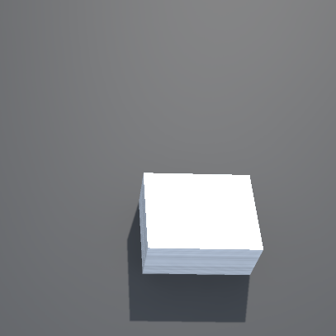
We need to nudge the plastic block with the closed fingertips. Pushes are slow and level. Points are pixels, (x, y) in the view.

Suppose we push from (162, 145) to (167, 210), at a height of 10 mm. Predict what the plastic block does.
It slides, and turns counterclockwise by about 10° (seen from above).
